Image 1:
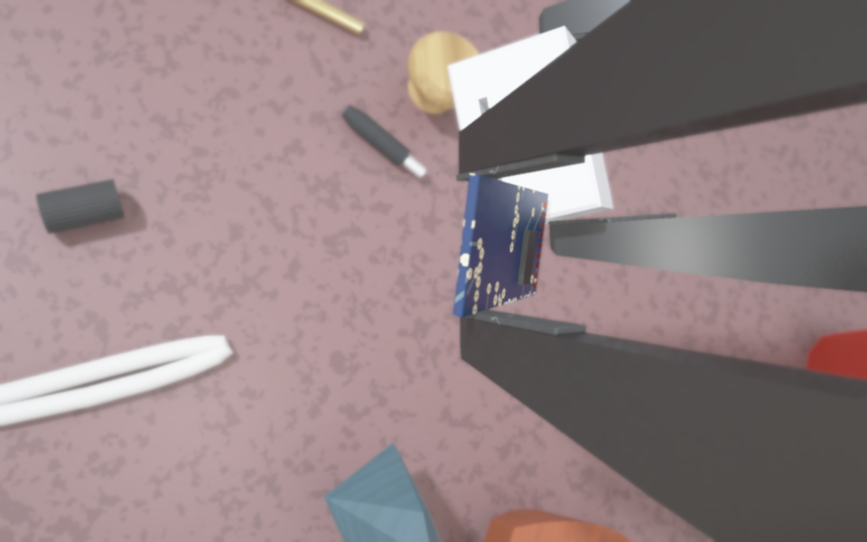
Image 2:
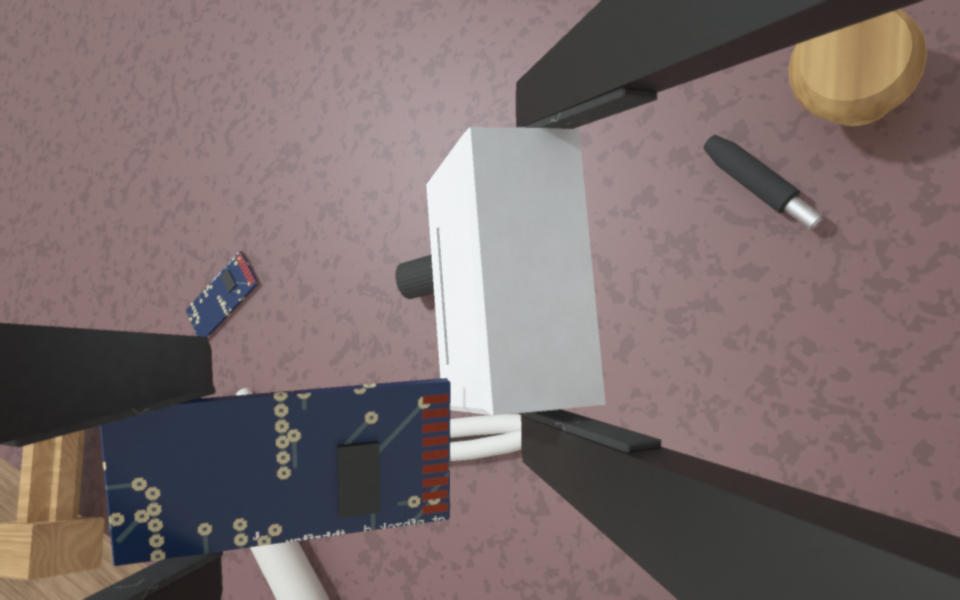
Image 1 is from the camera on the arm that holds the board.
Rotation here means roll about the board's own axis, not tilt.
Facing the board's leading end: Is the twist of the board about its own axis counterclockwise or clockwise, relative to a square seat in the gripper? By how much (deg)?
Counterclockwise, 8°
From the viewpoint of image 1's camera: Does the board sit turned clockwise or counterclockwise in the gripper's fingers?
Clockwise
